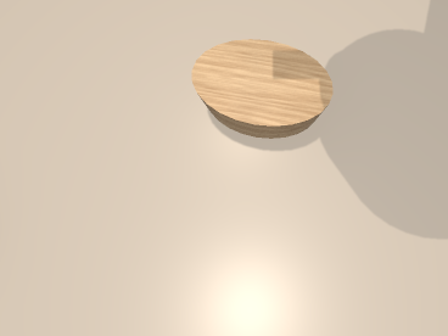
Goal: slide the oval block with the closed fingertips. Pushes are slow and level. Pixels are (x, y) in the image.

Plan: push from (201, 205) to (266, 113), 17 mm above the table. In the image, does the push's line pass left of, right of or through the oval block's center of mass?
Right of it

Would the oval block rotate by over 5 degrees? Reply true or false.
true
